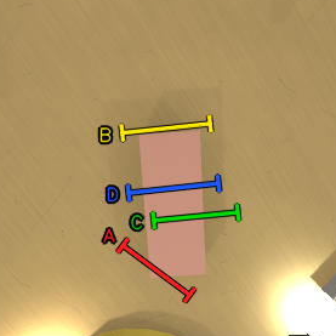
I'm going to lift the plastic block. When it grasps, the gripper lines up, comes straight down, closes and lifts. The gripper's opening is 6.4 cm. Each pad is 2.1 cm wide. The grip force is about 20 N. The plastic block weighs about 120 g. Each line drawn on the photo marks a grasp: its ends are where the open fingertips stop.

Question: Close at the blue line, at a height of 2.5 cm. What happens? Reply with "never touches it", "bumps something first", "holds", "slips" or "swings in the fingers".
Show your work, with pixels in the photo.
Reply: Open fingertips: [128, 192] and [218, 183]
Way in: clear.
The fingers overlap it by 0.9 cm from their tips.
Width at the pads: 4.0 cm
Once gripped, the pads press on it head-on.
Weight: about 120 g
Center of mass: [172, 205], 1.3 cm horizontally from the middle of where it's gripped
The pads can hold that.
Answer: holds
